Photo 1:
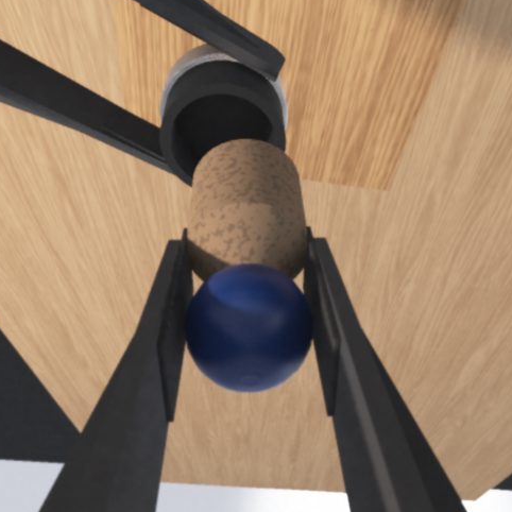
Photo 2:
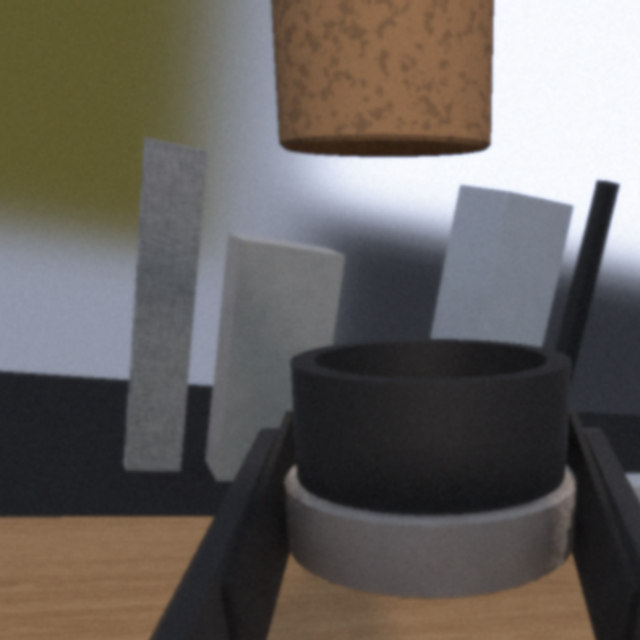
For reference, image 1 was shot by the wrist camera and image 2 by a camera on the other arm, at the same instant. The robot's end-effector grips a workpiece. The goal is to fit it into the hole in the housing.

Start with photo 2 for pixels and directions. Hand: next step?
Move the workpiece 5 mm right and 4 mm closer to the camera. Then guide it straight in.
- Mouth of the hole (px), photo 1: [223, 144]
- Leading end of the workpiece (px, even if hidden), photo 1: [246, 185]
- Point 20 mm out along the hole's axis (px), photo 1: [221, 186]
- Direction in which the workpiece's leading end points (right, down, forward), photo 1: [-0.05, -0.69, 0.72]
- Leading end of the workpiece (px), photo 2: [386, 149]
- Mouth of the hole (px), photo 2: [430, 357]
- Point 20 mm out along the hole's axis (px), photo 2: [430, 183]
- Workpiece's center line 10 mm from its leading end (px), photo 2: [384, 55]
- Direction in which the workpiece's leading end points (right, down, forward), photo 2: [0.00, 0.95, 0.31]
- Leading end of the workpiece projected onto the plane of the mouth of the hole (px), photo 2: [389, 352]
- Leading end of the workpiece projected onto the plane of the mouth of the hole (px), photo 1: [245, 134]
